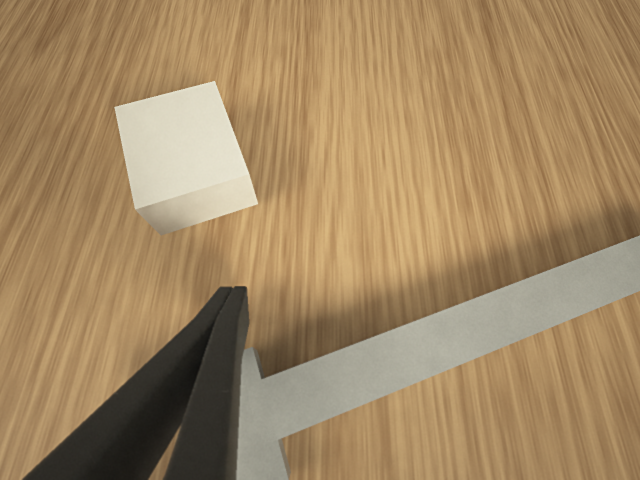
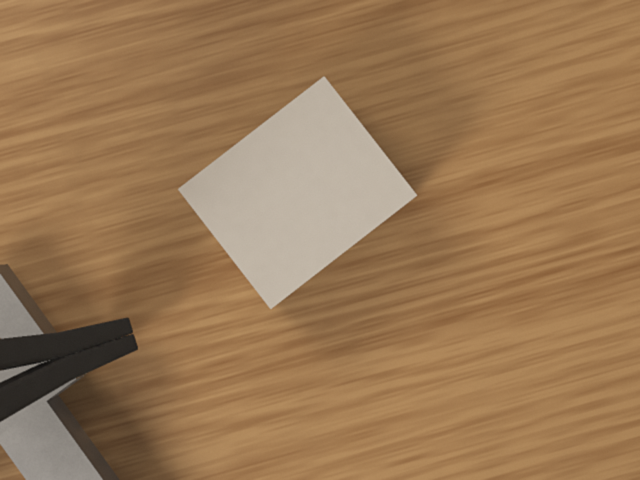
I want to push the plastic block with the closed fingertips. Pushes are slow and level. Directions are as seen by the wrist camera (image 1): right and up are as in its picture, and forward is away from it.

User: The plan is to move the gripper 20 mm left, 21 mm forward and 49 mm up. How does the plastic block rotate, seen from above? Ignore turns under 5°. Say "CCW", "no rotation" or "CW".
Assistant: no rotation

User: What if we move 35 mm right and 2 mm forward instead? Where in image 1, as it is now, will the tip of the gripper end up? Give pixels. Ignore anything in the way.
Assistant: (318, 305)

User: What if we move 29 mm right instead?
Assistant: (303, 305)
